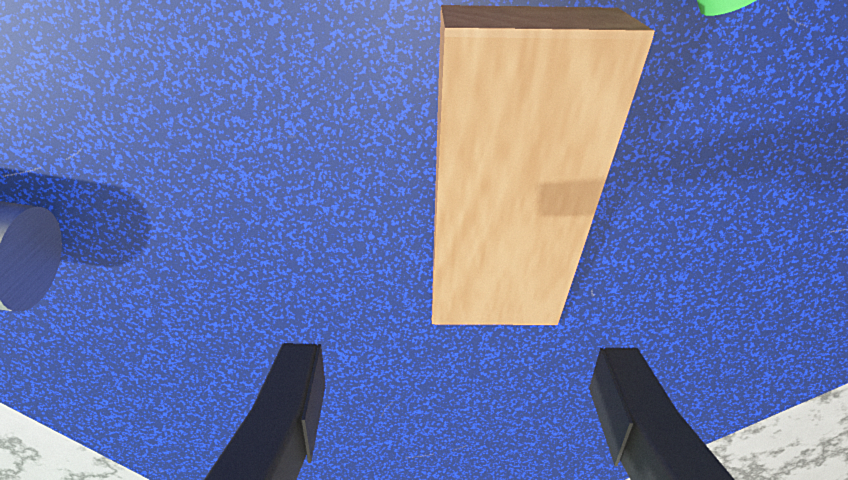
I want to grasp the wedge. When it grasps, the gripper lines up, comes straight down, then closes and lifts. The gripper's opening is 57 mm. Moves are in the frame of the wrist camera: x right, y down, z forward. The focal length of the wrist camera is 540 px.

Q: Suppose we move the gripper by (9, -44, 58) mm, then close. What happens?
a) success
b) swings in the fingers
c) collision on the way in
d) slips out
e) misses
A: c

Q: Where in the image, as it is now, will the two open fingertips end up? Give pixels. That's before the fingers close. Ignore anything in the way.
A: (387, 183) and (566, 186)

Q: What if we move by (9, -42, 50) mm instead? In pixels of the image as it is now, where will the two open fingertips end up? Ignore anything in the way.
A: (383, 187) and (570, 190)

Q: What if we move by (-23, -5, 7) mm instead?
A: (226, 335) and (482, 339)
